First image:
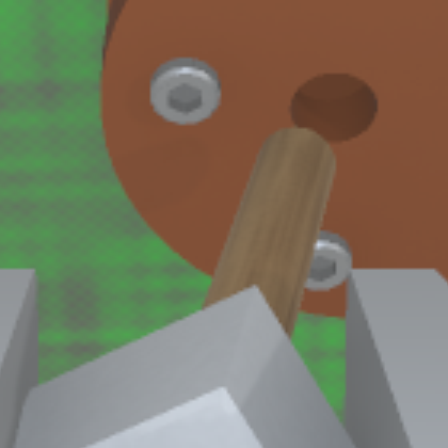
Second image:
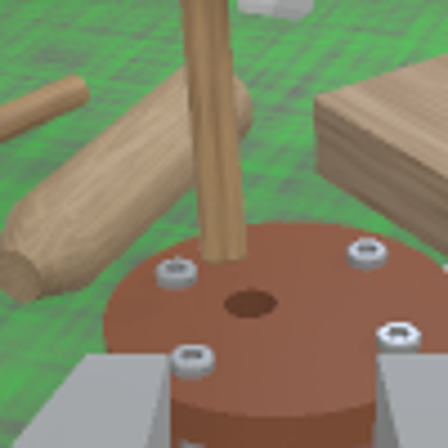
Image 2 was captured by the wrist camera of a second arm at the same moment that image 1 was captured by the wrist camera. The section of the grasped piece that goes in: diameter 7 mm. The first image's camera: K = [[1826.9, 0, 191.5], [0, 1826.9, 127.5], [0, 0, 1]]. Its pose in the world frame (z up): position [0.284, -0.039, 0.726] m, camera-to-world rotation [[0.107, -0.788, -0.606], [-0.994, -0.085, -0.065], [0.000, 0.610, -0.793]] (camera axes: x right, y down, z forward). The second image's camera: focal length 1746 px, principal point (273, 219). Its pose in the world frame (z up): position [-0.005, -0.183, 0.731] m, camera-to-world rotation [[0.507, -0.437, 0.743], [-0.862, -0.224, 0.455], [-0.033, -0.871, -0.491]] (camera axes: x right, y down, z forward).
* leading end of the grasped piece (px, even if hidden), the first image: (297, 161)
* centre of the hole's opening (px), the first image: (333, 108)
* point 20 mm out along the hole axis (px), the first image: (348, 250)
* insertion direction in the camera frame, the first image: [0.00, -0.61, 0.79]
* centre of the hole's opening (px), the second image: (250, 303)
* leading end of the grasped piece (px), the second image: (224, 259)
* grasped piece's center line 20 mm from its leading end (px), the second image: (214, 127)
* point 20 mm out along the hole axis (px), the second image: (244, 187)
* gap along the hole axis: 7 mm
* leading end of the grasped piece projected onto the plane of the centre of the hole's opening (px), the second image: (226, 300)
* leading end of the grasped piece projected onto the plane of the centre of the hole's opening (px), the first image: (293, 112)

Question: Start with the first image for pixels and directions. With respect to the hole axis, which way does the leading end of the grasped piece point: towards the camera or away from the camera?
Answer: away

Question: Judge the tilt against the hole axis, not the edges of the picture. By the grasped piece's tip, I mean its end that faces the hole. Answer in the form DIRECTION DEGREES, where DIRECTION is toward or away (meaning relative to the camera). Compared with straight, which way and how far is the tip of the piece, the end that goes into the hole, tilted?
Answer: away 17.2

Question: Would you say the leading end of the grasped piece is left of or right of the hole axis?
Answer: left

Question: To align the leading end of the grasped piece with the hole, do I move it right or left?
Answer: right

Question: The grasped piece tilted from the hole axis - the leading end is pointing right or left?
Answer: right

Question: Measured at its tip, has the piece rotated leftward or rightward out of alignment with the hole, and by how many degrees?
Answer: Rightward, 8.0°
